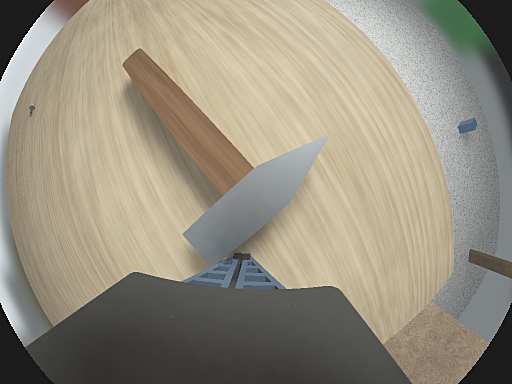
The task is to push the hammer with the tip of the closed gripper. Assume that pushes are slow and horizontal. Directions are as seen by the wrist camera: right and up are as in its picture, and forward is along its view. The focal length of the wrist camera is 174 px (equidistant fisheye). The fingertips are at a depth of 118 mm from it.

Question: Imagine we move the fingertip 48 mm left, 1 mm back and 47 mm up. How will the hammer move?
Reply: It slides, and turns clockwise by about 50° (seen from above).

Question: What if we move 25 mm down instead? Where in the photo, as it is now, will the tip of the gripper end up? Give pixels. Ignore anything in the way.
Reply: [243, 290]

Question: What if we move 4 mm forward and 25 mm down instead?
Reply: [243, 289]
